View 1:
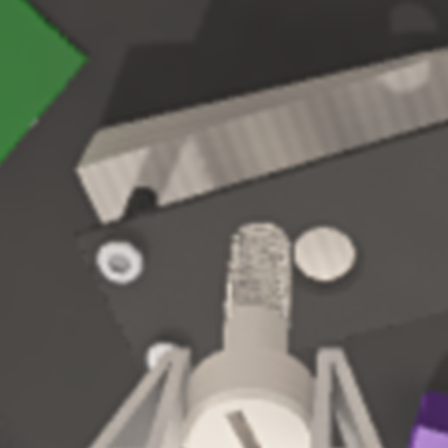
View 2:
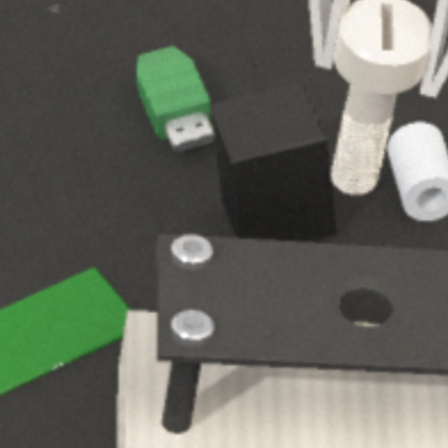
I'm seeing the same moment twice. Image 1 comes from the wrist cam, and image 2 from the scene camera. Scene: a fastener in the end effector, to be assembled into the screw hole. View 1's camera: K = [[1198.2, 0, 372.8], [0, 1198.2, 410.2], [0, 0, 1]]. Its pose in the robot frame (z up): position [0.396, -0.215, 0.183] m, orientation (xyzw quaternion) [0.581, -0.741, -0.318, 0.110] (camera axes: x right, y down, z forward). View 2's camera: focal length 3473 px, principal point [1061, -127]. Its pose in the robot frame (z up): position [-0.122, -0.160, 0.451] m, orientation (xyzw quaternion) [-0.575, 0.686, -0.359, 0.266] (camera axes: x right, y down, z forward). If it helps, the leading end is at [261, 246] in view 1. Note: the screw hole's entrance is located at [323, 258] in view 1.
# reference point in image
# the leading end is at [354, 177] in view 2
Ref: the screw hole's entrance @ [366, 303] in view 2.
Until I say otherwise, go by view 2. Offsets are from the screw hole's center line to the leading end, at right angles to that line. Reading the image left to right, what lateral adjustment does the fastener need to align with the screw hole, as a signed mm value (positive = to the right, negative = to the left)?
+6.2 mm

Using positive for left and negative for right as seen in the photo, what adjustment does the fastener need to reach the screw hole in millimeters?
-6.2 mm

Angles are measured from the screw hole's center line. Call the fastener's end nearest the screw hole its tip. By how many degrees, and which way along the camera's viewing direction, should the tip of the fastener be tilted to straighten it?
9° toward the camera

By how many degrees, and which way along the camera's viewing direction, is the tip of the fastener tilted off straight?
9° away from the camera

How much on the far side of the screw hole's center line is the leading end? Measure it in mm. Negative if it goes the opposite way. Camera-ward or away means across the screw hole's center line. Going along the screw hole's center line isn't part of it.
11.4

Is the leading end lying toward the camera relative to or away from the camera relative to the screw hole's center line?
Away
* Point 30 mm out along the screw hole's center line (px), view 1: [315, 361]
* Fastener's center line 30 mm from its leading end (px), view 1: [252, 393]
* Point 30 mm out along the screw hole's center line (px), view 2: [393, 171]
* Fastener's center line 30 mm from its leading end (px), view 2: [380, 60]
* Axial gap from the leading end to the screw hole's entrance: 17.3 mm
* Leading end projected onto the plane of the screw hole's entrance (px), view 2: [339, 252]
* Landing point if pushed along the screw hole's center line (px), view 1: [270, 194]

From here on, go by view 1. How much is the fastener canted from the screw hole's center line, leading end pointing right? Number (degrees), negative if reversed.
-3

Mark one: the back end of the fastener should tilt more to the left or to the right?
left
